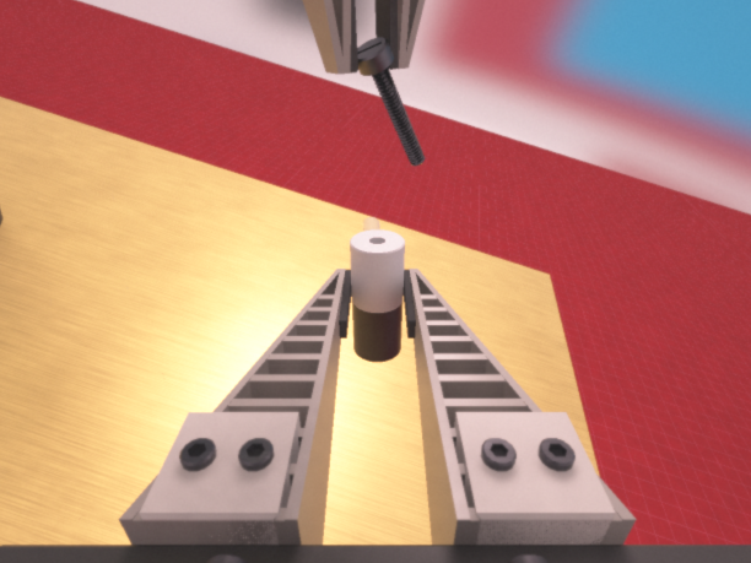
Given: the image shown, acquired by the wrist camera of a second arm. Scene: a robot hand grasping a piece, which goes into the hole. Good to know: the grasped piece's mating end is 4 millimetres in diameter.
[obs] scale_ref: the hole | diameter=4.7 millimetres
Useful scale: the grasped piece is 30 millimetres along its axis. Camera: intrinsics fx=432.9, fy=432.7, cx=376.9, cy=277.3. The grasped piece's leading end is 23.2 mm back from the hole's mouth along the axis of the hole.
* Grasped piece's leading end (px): (417, 160)
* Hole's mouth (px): (377, 240)
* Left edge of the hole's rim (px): (369, 240)
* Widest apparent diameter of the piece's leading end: 16 px
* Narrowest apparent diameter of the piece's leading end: 9 px
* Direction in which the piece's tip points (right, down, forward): [0.39, 0.56, 0.73]
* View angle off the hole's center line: 64°
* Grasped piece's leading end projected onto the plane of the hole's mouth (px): (413, 244)

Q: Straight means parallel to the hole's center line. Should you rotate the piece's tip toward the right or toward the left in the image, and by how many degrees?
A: Toward the left, 22°

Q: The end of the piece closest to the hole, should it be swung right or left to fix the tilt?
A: It should be swung left.

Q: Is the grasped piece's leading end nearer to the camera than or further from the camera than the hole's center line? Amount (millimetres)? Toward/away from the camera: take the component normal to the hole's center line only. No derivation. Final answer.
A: Nearer, 2 mm

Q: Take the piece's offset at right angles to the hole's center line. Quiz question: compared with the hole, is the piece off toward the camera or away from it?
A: Toward it

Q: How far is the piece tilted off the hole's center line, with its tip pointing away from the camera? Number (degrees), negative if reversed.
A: 23

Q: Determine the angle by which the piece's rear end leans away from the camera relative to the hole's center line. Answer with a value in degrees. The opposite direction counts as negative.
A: -23
